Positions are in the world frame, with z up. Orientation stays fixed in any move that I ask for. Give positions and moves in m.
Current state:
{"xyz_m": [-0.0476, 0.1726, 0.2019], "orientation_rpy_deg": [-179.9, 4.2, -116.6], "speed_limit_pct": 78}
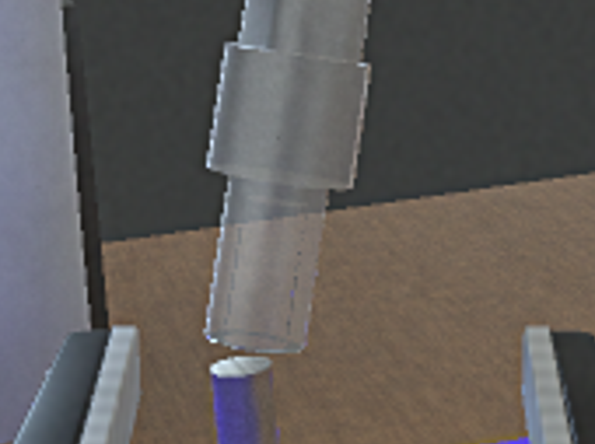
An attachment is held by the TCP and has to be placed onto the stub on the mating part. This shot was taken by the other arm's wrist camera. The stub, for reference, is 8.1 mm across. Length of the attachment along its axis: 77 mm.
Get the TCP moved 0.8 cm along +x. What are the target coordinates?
[-0.0396, 0.1726, 0.2019]
